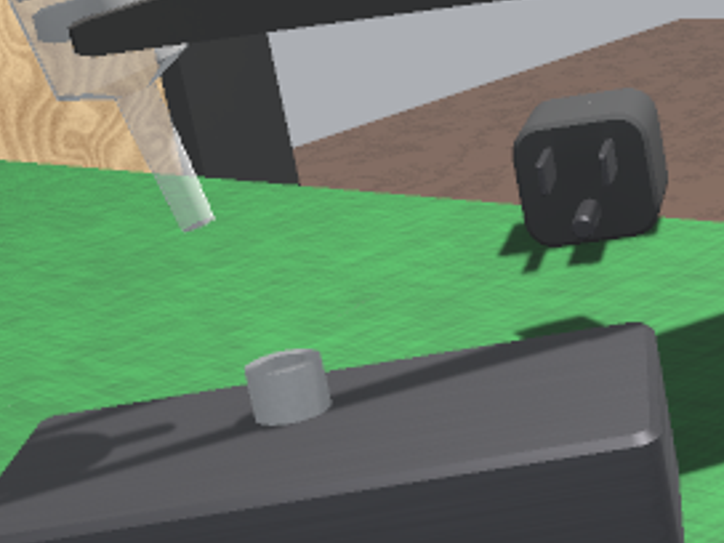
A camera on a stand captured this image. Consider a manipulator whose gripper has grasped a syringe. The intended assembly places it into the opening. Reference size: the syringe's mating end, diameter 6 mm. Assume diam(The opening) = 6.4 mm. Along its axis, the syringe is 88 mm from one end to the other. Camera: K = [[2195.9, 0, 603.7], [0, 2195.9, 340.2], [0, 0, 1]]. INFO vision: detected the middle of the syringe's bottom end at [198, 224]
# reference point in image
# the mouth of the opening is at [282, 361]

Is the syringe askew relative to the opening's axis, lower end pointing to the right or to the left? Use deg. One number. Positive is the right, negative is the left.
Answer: 12.3

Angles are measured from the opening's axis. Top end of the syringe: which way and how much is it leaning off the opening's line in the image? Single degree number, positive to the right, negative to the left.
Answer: -12.3°

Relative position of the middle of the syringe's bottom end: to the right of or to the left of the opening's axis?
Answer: left

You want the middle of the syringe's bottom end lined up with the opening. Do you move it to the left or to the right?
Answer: right

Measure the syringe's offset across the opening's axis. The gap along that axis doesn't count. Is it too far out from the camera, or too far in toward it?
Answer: Too far out from the camera, 8.4 mm.
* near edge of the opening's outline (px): [284, 367]
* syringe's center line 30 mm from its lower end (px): [102, 24]
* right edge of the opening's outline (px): [305, 356]
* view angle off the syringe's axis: 80.7 degrees
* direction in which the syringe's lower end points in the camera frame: [0.38, 0.88, 0.28]
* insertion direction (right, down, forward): [0.17, 0.94, 0.29]
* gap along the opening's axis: 19.5 mm
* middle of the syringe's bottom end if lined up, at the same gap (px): [251, 226]
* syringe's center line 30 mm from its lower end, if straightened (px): [148, 10]
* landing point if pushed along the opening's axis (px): [229, 357]
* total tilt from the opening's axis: 12.5 degrees
